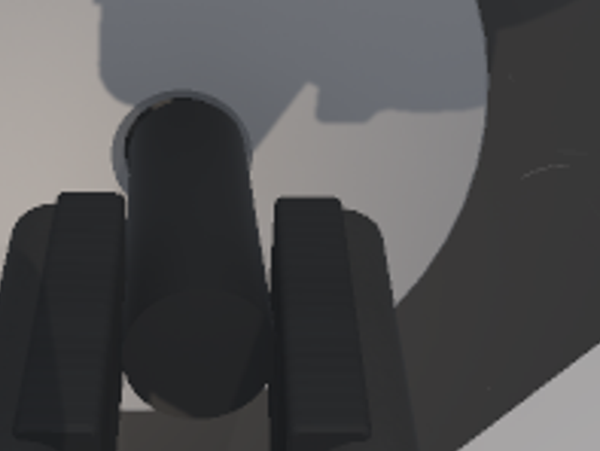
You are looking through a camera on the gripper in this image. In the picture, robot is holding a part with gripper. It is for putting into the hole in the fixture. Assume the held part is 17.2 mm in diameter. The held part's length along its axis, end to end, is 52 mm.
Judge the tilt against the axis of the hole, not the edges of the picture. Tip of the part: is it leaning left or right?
Left.
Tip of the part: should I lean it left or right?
Right.
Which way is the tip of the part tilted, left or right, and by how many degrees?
Left, 3.0 degrees
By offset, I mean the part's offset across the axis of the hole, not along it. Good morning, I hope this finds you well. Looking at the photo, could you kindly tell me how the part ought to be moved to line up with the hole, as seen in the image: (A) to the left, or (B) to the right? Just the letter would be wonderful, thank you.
A
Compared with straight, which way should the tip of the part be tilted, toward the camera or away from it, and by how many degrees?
Away from the camera, 3.3°
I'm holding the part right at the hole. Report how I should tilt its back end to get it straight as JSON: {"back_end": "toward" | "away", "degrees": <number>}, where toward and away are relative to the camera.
{"back_end": "toward", "degrees": 3.3}
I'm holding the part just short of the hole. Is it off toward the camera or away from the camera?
It's off toward the camera.
